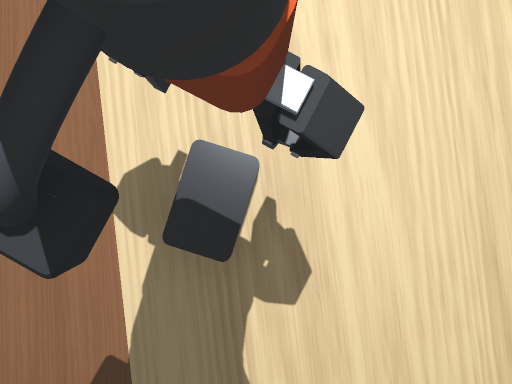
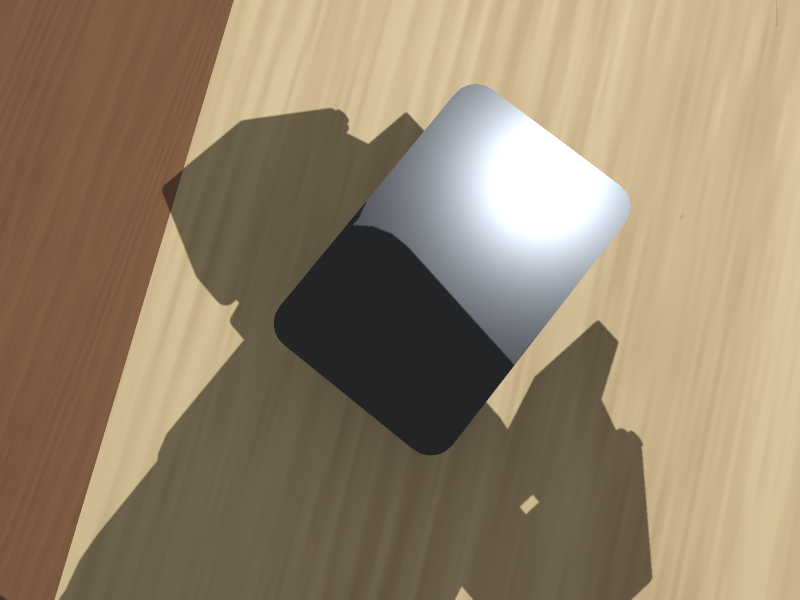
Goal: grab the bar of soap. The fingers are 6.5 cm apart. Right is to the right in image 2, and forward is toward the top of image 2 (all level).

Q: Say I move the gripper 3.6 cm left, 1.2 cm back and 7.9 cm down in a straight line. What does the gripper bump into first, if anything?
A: Nothing
